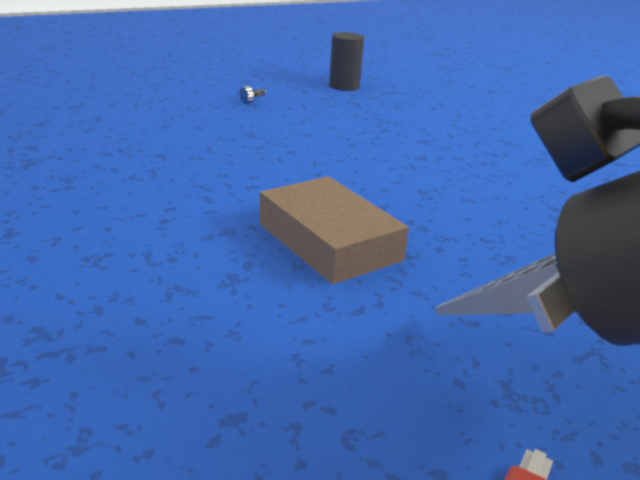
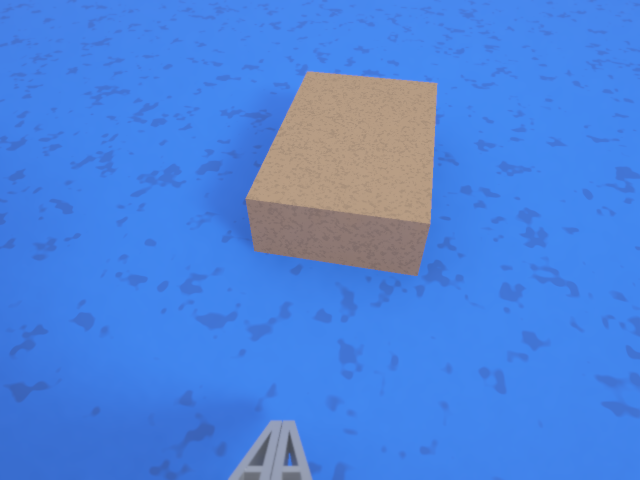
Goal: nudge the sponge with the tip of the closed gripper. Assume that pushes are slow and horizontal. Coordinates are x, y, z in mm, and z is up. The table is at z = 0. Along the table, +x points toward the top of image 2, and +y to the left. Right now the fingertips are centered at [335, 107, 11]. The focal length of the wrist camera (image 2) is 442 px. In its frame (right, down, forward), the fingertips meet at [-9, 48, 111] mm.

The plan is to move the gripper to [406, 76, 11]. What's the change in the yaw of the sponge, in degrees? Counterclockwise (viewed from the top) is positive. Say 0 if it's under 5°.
6
